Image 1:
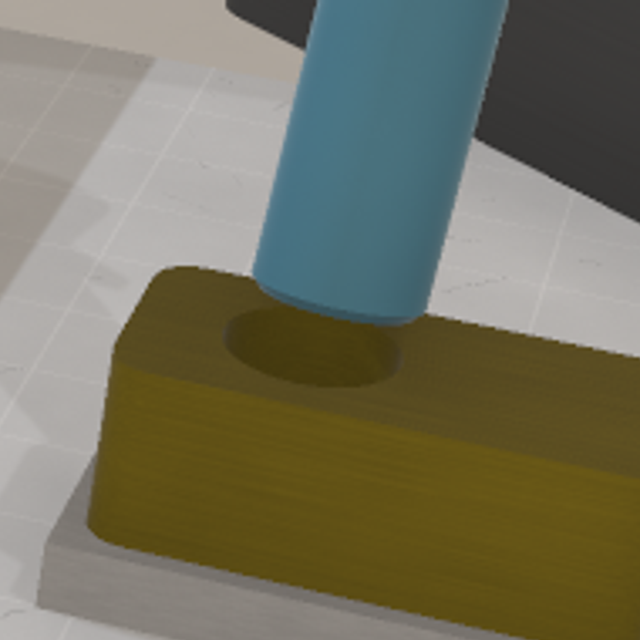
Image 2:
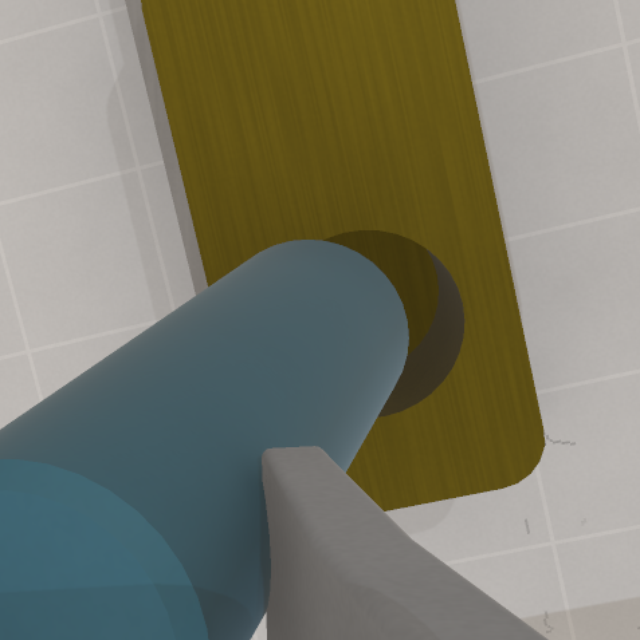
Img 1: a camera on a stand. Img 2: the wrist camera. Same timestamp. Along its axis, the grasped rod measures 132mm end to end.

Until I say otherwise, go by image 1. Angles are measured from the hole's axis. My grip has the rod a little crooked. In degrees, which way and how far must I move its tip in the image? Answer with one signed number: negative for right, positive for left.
-3°
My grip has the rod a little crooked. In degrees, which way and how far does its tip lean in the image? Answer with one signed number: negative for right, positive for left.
3°
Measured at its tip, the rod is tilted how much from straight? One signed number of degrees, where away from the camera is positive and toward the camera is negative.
-12°
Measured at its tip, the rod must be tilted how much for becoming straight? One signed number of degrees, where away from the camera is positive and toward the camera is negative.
+12°
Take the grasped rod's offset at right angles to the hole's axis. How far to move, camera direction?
8.5 mm toward the camera.
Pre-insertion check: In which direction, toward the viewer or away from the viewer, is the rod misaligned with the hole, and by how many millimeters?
Away from the viewer, 8.5 mm
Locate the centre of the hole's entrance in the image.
[312, 346]
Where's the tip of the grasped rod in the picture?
[336, 301]
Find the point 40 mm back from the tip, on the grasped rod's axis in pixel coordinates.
[393, 75]
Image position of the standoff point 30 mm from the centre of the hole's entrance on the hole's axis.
[343, 186]
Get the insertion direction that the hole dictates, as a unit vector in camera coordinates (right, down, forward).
[-0.07, 0.83, 0.56]
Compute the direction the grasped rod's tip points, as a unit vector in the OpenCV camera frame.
[-0.18, 0.91, 0.38]
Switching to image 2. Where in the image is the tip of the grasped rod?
[311, 333]
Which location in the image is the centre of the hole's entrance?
[365, 325]
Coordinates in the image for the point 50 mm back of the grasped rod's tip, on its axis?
[242, 407]
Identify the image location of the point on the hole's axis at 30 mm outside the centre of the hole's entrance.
[382, 362]
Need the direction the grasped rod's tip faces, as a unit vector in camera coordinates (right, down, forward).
[0.38, -0.20, 0.90]
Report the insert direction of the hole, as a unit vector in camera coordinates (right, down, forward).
[0.16, -0.19, 0.97]
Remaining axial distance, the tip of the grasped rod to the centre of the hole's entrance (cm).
0.52 cm
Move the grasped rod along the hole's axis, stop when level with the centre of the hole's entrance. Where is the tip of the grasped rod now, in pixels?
[309, 327]
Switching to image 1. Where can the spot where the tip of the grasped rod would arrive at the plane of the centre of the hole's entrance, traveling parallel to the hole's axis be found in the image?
[330, 328]
